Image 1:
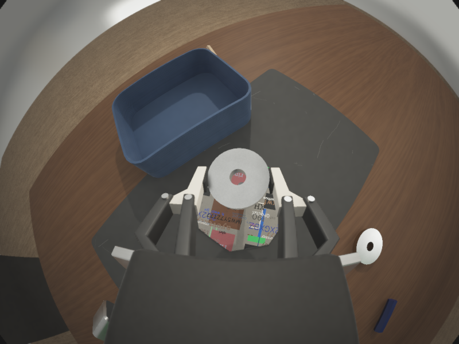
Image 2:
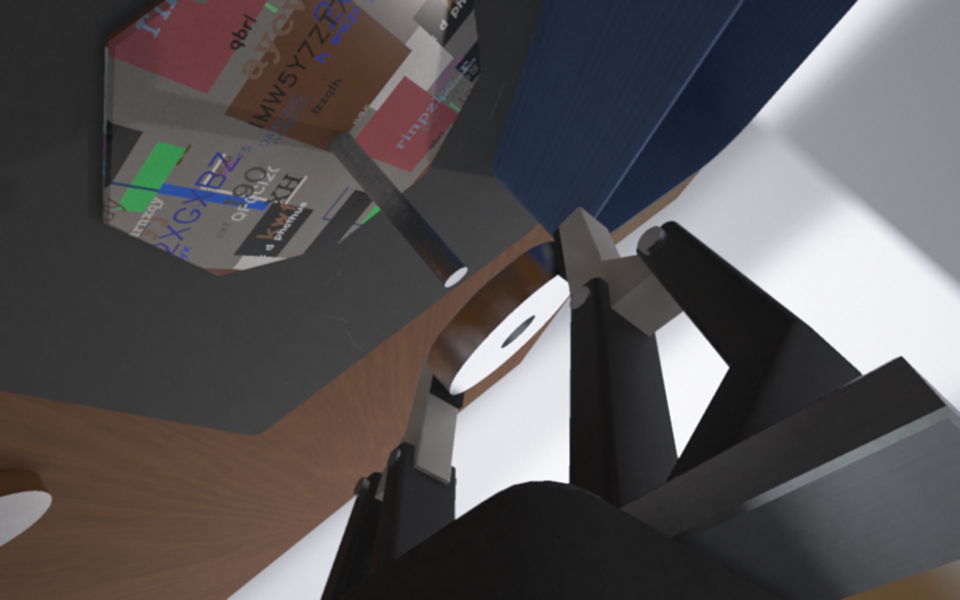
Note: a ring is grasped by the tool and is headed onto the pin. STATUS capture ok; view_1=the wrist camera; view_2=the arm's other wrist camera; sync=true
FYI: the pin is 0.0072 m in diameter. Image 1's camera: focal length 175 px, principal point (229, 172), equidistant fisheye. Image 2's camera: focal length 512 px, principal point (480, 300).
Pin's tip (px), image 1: (241, 186)
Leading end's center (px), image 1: (239, 180)
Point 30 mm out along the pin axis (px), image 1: (240, 175)
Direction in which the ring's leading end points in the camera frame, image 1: [0.16, 0.31, 0.94]
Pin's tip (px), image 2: (456, 277)
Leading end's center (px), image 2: (494, 307)
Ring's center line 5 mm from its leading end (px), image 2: (508, 321)
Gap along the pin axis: 12.1 mm
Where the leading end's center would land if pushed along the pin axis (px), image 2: (464, 272)
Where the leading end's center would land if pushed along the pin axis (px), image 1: (239, 184)

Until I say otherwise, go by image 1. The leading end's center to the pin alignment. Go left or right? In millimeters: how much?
Right, 1.6 mm

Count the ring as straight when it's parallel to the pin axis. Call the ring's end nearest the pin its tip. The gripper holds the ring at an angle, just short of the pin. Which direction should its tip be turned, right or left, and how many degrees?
Left, 3.6 degrees

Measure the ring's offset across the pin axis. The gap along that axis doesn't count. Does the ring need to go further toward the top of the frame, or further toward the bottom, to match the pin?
Further toward the bottom

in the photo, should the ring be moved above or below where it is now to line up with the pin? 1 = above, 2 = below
2
